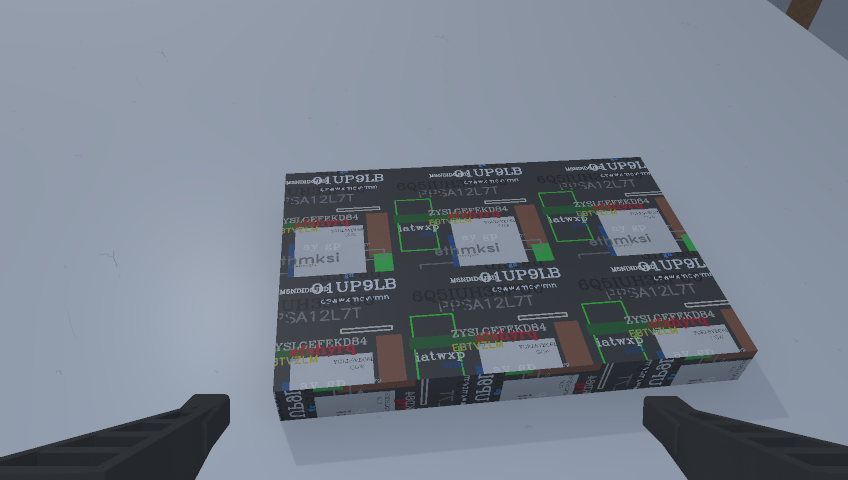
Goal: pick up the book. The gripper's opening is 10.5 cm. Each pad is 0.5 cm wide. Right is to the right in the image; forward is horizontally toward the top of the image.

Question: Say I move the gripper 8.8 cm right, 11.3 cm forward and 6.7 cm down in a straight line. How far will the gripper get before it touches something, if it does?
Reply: All the way
